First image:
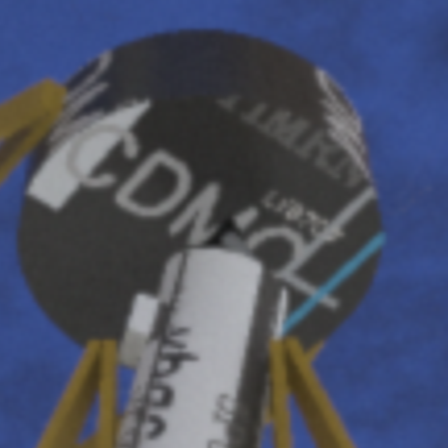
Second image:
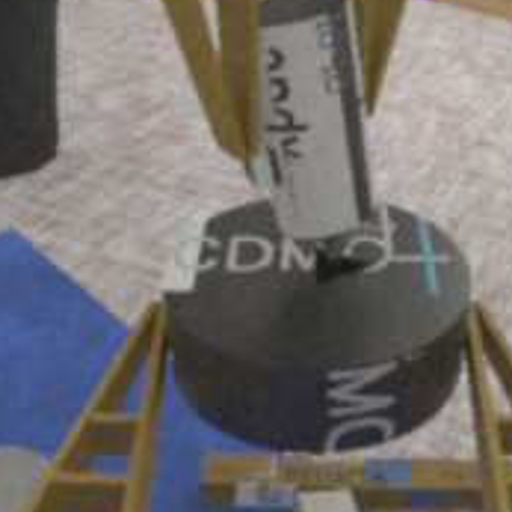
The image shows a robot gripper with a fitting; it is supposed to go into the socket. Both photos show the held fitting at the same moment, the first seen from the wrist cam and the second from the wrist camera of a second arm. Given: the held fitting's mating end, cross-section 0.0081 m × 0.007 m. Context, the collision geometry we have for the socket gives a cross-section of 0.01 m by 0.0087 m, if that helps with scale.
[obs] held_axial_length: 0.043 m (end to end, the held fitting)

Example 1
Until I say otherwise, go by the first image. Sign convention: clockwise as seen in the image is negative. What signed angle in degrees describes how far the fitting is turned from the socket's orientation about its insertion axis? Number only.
20
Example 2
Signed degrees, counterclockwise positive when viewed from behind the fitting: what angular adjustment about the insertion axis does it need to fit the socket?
-20
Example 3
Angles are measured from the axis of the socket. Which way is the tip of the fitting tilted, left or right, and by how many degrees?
Right, 10 degrees
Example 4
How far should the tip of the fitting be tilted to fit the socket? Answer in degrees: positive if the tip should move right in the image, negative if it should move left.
-10°
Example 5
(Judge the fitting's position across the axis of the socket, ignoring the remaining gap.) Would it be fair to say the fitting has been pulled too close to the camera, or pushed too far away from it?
pulled
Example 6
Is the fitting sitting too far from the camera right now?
No
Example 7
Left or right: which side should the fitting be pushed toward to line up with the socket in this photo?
left
